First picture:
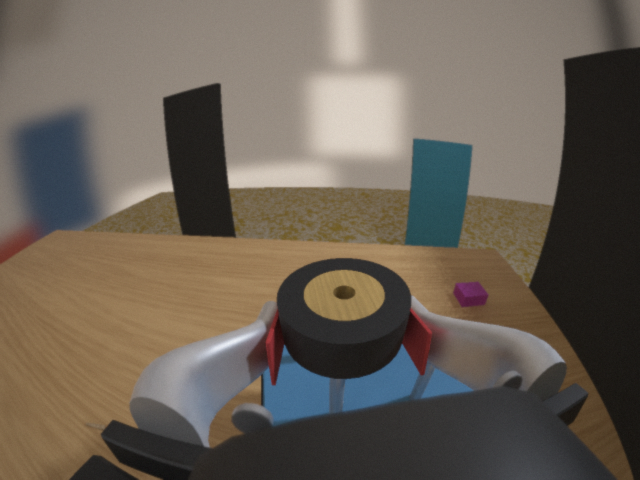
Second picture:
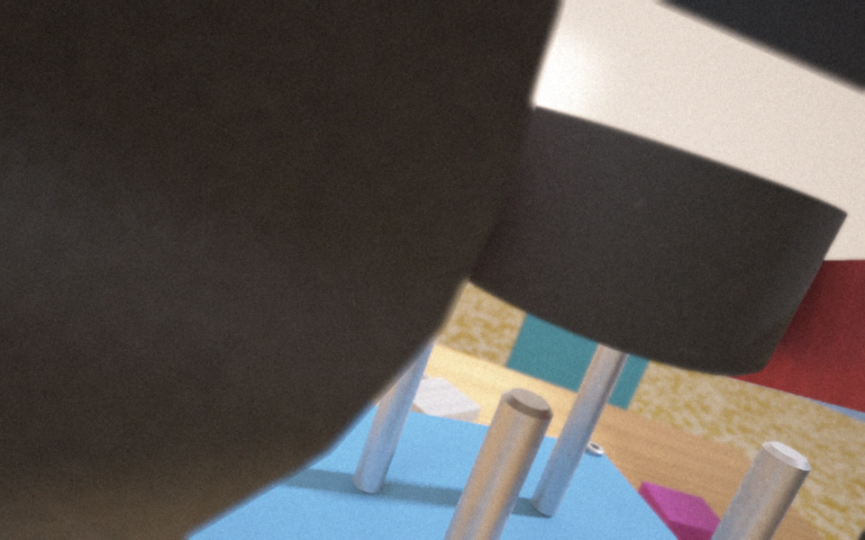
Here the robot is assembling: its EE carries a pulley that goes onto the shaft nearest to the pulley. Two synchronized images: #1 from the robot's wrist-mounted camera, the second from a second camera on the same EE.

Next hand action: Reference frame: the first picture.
Tilt the pulley's top 2° away from the camera, pivoting on its leading end. Shift the pulley 1.4 mm left and 3.3 mm towards the camera. Then guide it straight on.
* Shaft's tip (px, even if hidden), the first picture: [338, 362]
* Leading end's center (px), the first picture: [343, 330]
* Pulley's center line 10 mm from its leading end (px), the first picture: [343, 310]
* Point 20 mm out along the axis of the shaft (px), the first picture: [339, 327]
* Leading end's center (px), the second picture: [578, 287]
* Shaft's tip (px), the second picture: [530, 398]
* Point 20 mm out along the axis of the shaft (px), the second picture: [590, 255]
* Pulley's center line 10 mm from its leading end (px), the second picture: [609, 214]
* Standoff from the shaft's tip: 15.3 mm
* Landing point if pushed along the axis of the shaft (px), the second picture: [535, 390]
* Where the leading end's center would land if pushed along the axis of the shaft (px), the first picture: [341, 356]
